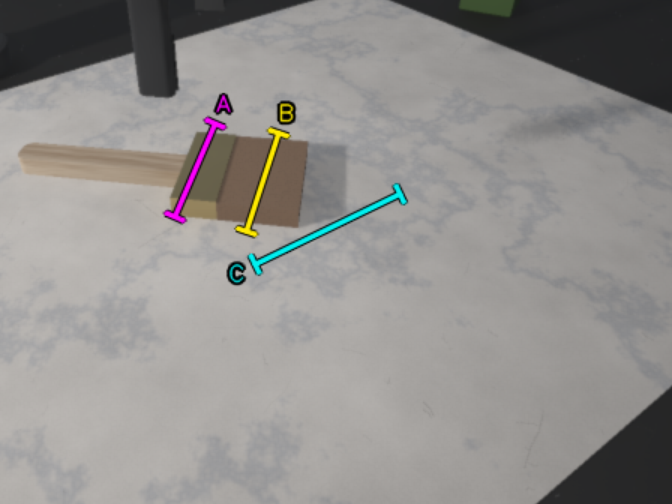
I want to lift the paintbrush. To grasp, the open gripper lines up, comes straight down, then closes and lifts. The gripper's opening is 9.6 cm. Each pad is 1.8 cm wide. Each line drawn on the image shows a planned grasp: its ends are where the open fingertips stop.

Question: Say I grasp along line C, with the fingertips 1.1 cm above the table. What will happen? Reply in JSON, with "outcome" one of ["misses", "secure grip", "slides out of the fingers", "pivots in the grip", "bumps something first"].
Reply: {"outcome": "misses"}
